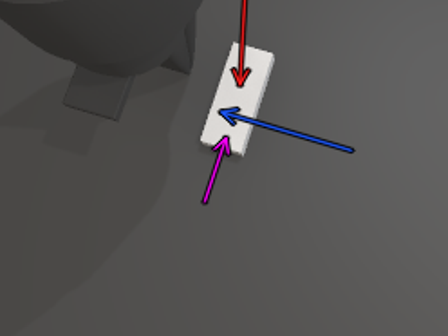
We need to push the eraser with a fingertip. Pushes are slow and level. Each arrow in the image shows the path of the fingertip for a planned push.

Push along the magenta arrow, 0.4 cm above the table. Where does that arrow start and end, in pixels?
From [204, 202] to [226, 137]

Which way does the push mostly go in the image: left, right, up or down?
up

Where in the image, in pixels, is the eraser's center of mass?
[238, 99]

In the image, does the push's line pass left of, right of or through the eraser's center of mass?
Through it

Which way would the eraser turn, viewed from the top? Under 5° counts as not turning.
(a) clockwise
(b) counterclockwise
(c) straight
c
